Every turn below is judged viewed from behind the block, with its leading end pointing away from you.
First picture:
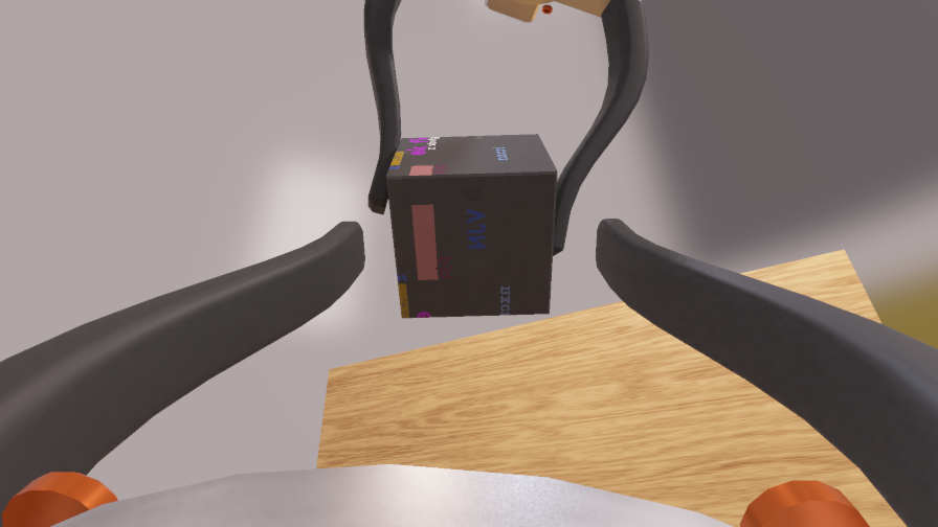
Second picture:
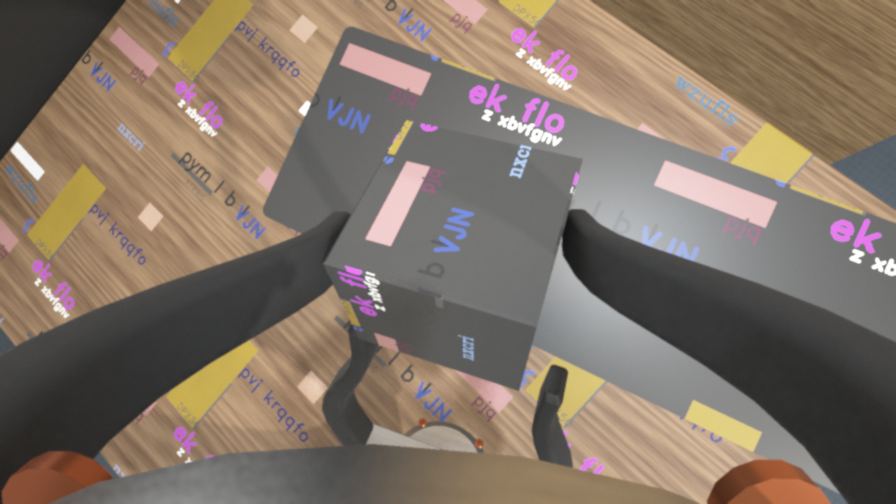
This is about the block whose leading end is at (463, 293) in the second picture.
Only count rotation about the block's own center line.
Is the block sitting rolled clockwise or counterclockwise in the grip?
Clockwise
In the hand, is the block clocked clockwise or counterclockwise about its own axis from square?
Clockwise
